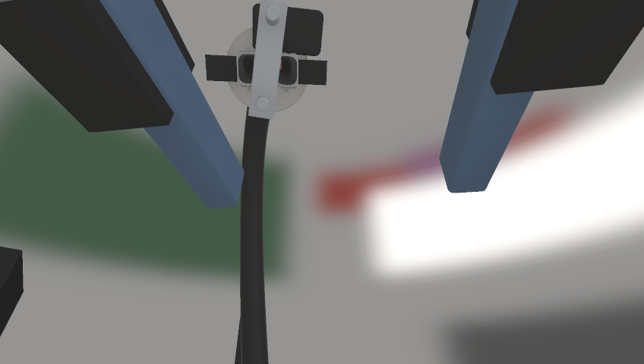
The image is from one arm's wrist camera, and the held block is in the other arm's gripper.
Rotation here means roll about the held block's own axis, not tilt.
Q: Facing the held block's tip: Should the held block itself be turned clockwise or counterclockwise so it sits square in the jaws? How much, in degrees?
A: counterclockwise, 8°
